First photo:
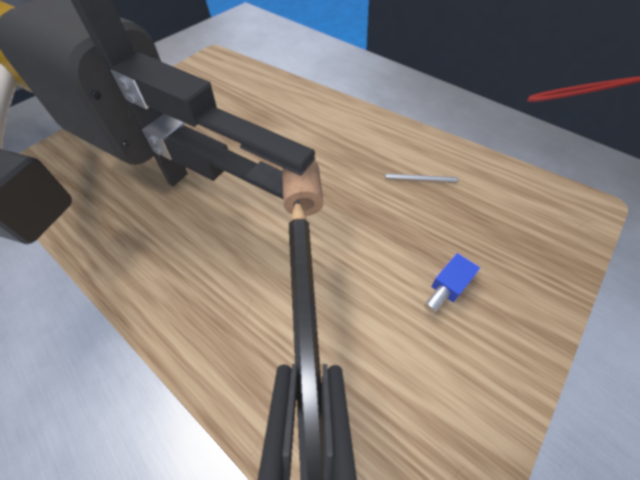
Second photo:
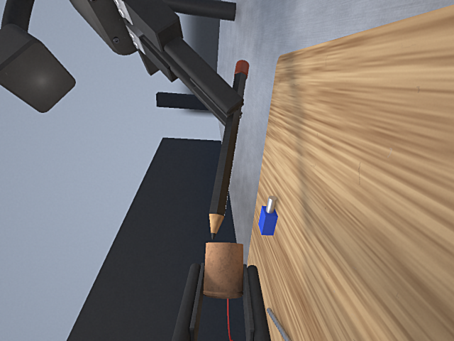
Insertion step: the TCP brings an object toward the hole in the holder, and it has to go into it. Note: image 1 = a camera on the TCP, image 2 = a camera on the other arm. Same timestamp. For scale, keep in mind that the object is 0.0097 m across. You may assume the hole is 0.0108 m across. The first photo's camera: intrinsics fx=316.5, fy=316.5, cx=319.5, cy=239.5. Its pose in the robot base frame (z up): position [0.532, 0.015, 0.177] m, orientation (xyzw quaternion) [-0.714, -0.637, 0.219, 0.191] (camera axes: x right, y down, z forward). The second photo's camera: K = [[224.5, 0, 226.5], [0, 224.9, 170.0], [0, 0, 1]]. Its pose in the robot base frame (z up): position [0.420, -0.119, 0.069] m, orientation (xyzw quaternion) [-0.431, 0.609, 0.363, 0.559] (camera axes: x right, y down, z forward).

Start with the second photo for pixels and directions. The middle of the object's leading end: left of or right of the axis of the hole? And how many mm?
6.5 mm left

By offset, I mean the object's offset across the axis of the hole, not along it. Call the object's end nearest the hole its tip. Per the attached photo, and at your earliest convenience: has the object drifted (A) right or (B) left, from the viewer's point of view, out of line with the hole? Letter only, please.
B
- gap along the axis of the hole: 1.9 mm
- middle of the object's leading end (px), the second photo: [212, 239]
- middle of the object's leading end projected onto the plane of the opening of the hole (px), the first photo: [297, 196]

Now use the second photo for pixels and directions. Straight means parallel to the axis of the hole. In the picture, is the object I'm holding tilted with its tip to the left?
Yes

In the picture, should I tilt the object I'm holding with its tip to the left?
No

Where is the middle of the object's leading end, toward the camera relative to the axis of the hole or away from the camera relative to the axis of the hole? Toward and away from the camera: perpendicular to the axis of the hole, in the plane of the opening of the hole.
toward

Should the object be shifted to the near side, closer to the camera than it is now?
No
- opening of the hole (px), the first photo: [303, 204]
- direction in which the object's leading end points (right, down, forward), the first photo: [-0.08, -0.90, 0.42]

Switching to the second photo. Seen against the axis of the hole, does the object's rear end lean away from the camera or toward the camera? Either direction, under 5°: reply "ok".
ok
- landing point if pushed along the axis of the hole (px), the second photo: [212, 243]
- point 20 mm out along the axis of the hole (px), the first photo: [306, 238]
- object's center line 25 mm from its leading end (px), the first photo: [300, 247]
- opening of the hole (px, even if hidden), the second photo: [224, 243]
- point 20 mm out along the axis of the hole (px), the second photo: [225, 207]
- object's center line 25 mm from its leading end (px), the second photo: [220, 194]
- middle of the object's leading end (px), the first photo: [297, 199]
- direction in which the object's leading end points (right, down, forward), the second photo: [-0.15, 0.92, -0.36]

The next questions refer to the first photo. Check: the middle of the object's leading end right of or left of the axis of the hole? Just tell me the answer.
left
